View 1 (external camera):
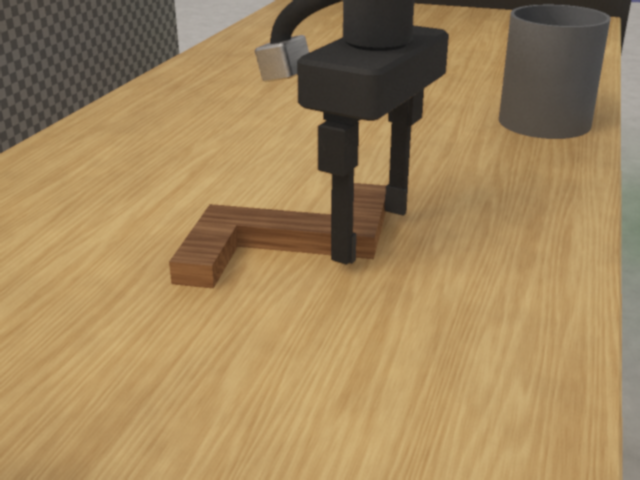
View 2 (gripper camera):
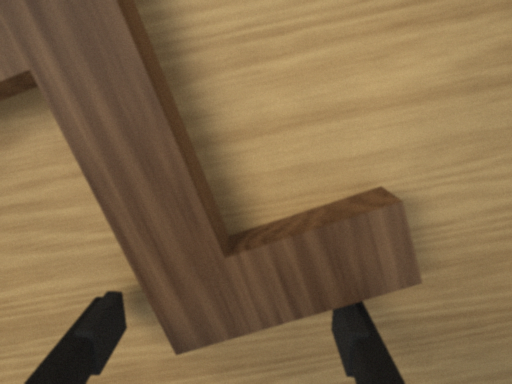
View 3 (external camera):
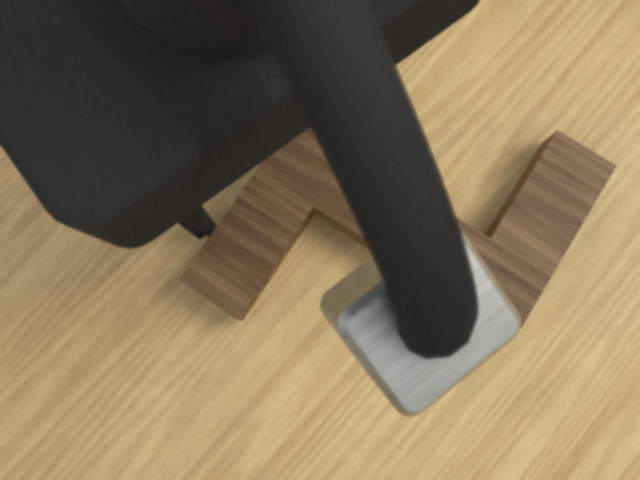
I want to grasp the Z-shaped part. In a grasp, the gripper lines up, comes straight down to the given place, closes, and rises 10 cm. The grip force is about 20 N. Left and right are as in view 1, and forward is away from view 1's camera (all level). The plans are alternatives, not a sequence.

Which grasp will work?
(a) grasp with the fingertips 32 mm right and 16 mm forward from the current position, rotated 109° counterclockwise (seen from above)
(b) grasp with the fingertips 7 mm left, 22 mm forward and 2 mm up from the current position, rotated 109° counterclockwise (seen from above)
(b)

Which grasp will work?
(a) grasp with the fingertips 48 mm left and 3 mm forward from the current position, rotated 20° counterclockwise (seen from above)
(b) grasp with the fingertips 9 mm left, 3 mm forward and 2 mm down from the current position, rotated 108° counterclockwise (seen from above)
(a)

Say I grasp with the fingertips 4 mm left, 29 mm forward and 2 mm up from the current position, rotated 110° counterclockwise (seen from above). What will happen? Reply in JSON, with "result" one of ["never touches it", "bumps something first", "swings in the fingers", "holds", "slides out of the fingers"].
{"result": "holds"}
